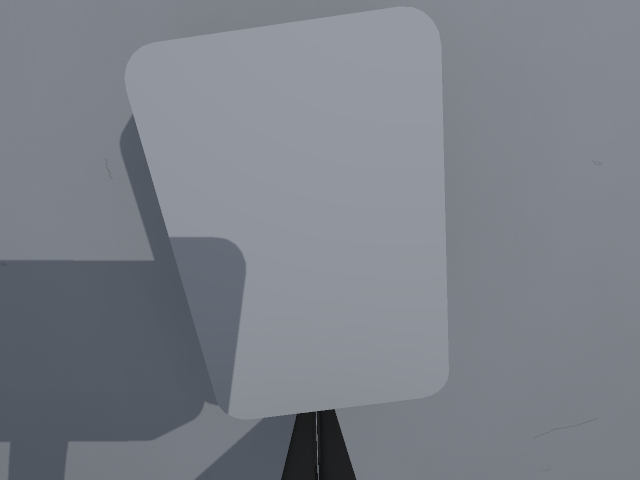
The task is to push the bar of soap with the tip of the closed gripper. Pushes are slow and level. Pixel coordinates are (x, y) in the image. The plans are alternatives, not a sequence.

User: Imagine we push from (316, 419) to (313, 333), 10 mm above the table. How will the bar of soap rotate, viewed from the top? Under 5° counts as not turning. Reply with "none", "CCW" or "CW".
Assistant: none

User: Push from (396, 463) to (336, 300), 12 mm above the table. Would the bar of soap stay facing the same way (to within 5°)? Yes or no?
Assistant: Yes
